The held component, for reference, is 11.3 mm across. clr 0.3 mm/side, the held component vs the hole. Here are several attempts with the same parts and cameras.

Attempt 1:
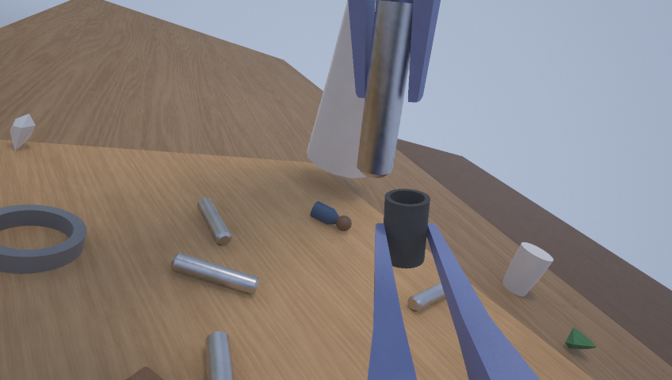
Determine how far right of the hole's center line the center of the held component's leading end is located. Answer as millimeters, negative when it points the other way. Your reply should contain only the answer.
-11
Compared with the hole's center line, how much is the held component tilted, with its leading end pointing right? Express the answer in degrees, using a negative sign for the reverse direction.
-5
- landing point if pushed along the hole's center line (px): x=372, y=205

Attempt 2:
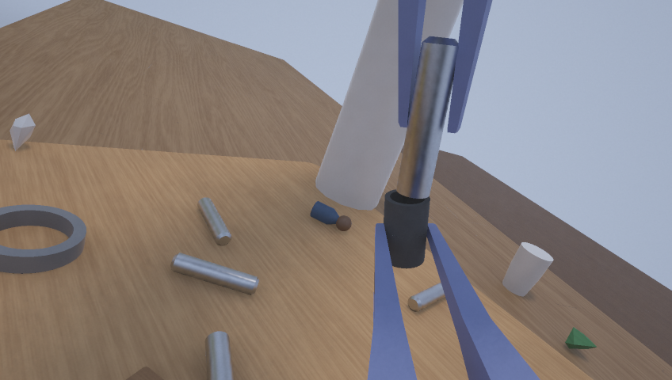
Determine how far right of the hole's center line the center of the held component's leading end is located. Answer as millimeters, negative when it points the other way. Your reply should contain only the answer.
2
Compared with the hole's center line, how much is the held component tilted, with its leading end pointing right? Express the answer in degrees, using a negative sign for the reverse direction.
-6
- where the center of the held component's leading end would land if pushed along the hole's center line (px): x=411, y=198

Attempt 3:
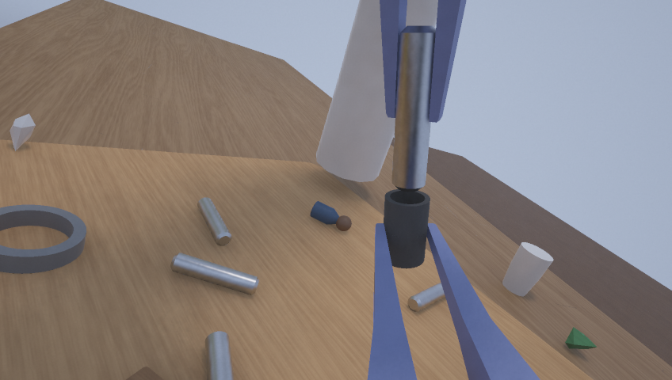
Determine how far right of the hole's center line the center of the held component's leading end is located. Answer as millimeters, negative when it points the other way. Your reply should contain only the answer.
0
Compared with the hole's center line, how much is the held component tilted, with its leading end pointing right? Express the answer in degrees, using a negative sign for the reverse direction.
0
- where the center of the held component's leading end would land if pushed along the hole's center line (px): x=407, y=197

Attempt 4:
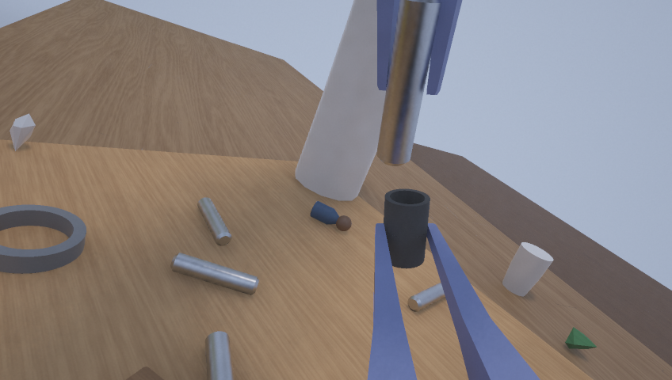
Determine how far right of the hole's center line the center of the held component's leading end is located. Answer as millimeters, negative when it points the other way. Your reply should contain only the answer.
-6
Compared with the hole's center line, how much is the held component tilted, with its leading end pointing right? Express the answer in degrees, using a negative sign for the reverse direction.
-6
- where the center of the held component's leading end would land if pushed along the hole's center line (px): x=390, y=195
